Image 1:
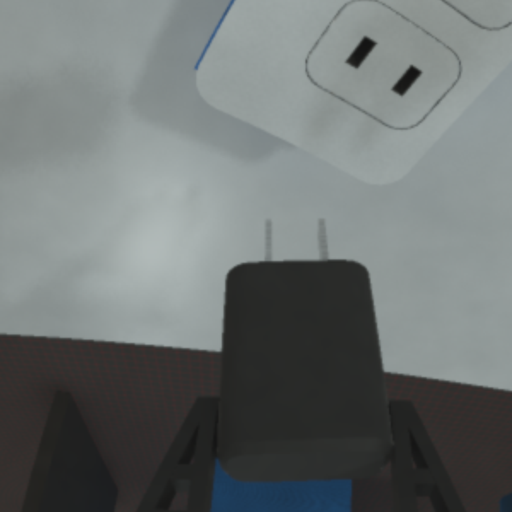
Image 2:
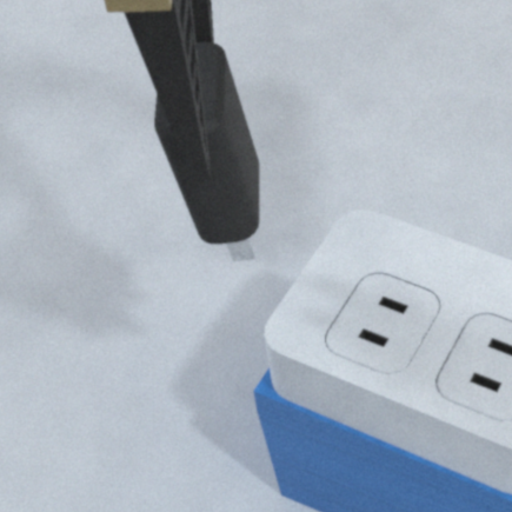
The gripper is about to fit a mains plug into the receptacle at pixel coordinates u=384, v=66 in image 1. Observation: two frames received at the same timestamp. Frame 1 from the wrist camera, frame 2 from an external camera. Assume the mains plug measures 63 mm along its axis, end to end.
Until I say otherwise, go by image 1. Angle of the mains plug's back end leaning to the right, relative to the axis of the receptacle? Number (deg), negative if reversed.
3
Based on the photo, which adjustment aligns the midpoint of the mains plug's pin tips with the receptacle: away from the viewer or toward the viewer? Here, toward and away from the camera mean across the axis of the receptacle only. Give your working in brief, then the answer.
Image 1: tip at [295, 227], receptacle at [384, 66]
Image 2: tip at [245, 240], receptacle at [383, 321]
Let g be the gap along the axis, d the offset away from image 1's camera, and s the offset to the right in image 1
s ≈ -23.4 mm
In image 1 it looks 30.9 mm out along the axis: 0.32 g + 0.91 d + 0.27 s = 30.9
In image 2 it looks 23.6 mm out along the axis: 0.59 g - 0.12 d - 0.8 s = 23.6
Solving: g = 15.5 mm, d = 35.5 mm
Final answer: Toward
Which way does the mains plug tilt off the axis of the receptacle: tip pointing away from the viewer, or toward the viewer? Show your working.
Tip at [295, 227]
50 mm back along its center line: [302, 403]
If it were straight, that would be at [285, 388]
The difference has a component of 17.6 px away from the viewer
At about 3.23 px/mm, that's 17.6 / 3.23 = 5.4 mm
Its back end leans asin(5.4 / 50) = 6° that way, so its tip points toward the viewer
Final answer: Toward
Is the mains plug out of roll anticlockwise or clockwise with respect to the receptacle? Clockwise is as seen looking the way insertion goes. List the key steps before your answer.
Across its tip, its midline runs from [265, 227] to [324, 226]
Matched to the receptacle, that would run from [269, 216] to [319, 237]
So it's rolled about 30° anticlockwise
Final answer: Anticlockwise
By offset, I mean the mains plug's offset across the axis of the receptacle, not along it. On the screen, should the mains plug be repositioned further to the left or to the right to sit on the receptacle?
It should be repositioned further to the right.
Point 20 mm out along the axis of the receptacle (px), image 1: [394, 95]
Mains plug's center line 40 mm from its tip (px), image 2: [211, 147]
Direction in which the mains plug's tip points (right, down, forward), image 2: [0.10, 0.61, 0.79]
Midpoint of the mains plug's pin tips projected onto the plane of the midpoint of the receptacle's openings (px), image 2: [250, 275]
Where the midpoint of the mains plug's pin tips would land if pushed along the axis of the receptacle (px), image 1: [297, 194]
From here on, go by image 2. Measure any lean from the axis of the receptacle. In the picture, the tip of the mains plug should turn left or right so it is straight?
left
